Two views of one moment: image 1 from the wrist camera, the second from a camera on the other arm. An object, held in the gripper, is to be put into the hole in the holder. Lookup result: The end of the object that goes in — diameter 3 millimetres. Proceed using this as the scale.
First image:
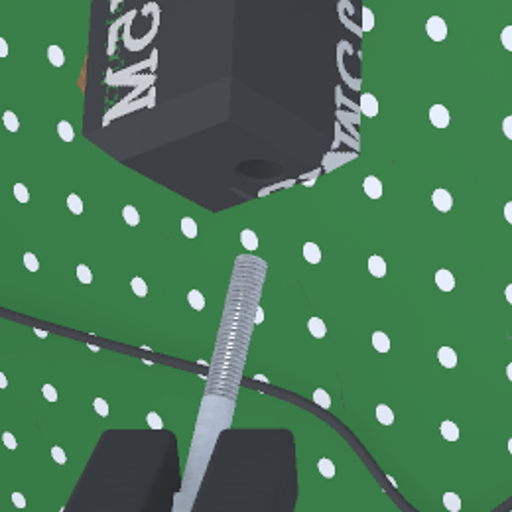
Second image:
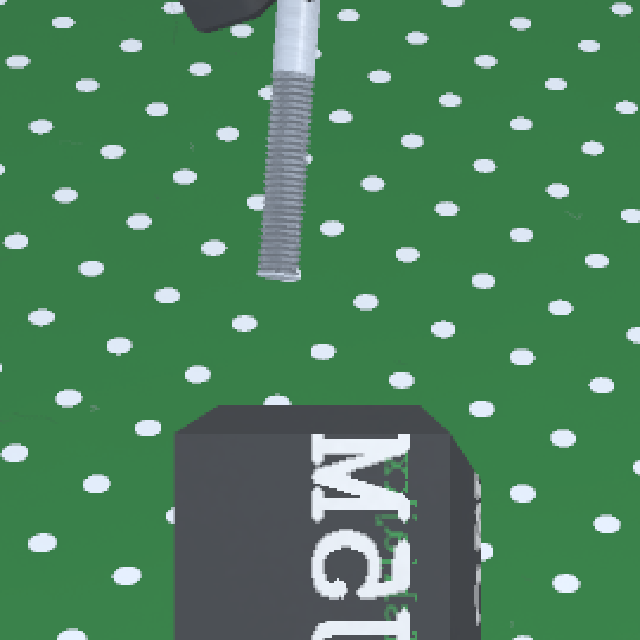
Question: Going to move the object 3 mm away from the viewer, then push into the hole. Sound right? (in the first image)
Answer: No. Tilt the object's rear end 10° to the right, pivoting on its tip. Then make that move, and push it straight in.
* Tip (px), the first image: (251, 262)
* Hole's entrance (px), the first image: (260, 171)
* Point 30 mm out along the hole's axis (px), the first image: (248, 477)
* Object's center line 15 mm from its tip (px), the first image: (216, 413)
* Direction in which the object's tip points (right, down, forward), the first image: [0.16, -0.93, 0.33]
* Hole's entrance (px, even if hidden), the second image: (305, 431)
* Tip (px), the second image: (277, 277)
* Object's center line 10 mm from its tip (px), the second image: (288, 133)
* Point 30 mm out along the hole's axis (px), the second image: (305, 16)
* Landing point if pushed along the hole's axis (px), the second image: (277, 425)
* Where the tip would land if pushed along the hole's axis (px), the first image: (256, 157)
